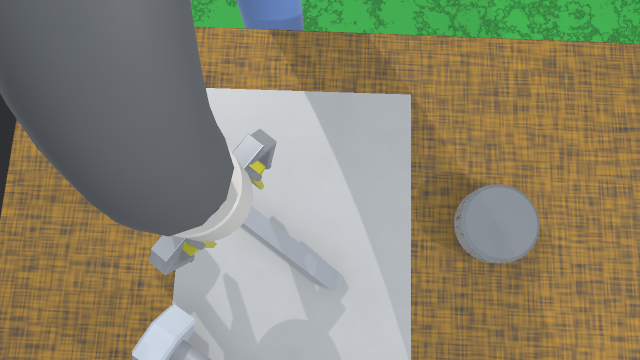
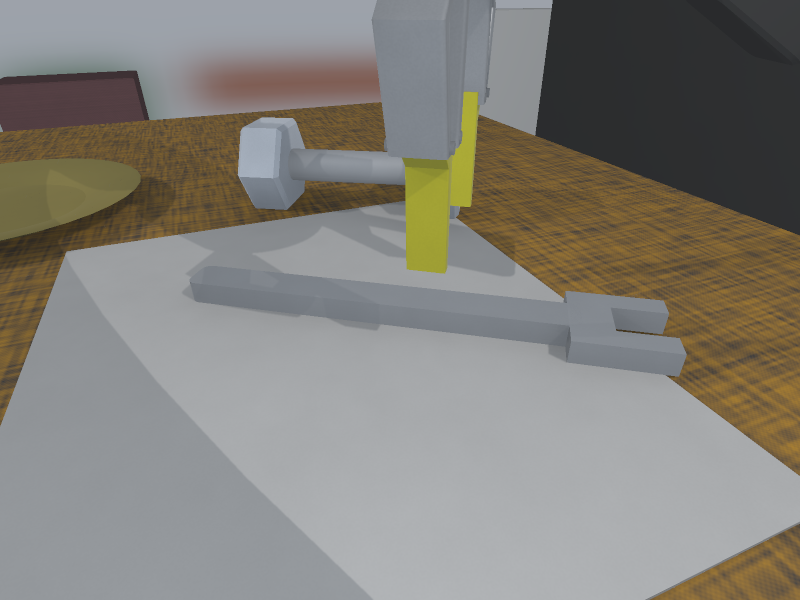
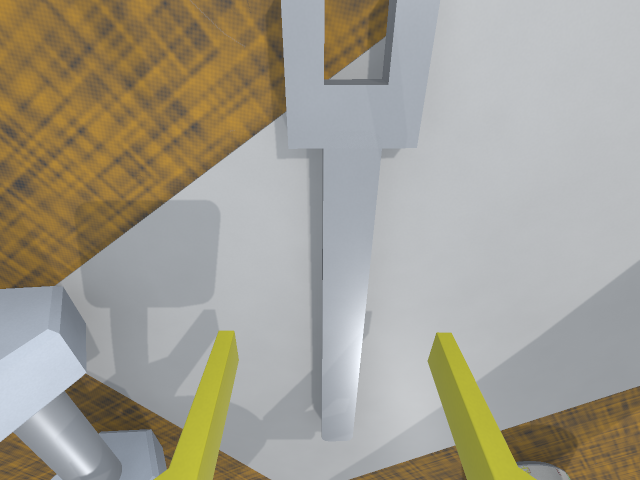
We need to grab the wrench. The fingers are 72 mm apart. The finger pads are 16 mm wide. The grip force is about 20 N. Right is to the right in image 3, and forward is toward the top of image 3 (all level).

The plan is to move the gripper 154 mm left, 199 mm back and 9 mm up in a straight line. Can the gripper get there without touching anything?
No.
